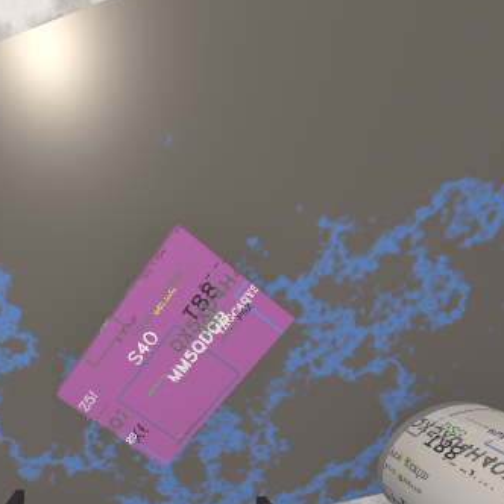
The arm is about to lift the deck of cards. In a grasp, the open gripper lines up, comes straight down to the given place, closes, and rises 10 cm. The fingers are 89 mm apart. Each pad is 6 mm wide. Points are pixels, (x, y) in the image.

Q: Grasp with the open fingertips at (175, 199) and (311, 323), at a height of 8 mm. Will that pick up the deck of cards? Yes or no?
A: No
